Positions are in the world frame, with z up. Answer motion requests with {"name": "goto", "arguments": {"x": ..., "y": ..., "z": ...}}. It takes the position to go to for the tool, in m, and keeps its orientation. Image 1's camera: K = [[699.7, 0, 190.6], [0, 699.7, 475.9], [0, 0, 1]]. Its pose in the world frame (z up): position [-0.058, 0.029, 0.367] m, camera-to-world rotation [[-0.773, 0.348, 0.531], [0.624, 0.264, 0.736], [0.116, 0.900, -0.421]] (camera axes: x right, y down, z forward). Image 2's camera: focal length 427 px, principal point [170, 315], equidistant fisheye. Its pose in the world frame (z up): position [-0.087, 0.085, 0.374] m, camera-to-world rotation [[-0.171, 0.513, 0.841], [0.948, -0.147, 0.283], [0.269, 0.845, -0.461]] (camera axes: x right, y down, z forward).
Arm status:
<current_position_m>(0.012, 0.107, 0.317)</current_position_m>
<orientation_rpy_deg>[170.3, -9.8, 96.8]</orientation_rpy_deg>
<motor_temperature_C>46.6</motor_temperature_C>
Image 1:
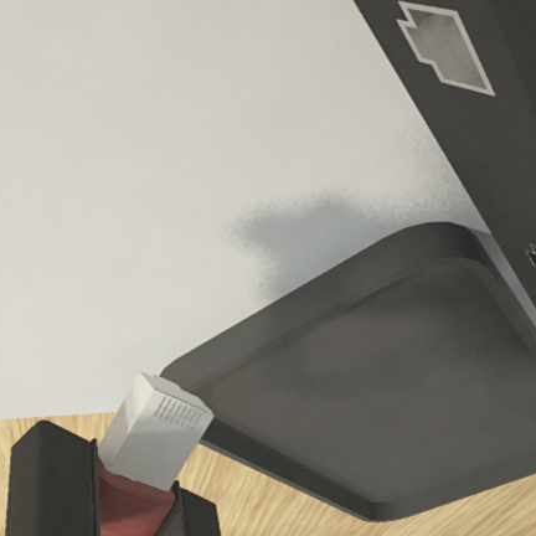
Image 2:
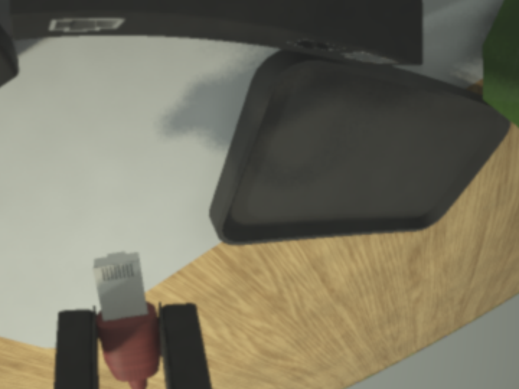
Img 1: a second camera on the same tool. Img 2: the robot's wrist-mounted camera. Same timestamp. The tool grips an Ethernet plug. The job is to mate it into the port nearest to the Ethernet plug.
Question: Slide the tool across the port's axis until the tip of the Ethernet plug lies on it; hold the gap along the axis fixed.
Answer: {"name": "goto", "arguments": {"x": 0.006, "y": 0.100, "z": 0.326}}

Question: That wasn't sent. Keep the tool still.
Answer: {"name": "goto", "arguments": {"x": 0.012, "y": 0.107, "z": 0.317}}

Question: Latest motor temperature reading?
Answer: 46.6 C
